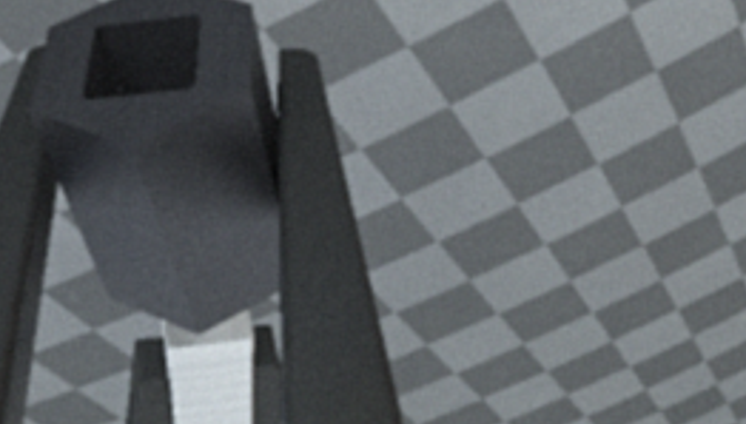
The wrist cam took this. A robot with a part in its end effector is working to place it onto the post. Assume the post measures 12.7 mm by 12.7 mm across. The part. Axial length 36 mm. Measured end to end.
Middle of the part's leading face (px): (203, 249)
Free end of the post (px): (205, 308)
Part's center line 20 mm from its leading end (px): (172, 150)
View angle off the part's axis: 40.5°

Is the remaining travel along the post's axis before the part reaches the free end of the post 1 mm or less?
No
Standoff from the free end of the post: 18.7 mm
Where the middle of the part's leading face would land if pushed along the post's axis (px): (207, 319)
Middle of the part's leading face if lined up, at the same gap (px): (201, 238)

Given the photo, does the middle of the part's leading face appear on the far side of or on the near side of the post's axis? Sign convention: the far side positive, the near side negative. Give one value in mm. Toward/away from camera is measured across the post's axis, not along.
-2.0

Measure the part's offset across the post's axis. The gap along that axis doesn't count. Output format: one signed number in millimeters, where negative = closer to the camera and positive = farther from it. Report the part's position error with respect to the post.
-2.0

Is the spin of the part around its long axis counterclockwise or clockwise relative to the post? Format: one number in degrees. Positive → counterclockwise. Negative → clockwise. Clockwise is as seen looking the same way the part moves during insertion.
-9.5

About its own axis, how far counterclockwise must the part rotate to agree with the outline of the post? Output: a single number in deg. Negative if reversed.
9.5

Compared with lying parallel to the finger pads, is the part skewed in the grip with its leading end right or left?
Right

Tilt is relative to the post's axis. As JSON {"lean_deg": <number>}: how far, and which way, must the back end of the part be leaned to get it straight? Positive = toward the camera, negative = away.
{"lean_deg": 4.8}

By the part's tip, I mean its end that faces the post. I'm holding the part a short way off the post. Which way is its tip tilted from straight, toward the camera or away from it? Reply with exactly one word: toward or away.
toward

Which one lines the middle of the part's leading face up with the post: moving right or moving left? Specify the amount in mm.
0.2 mm left

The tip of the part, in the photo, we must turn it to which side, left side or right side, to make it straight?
left

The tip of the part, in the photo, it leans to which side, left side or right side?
right
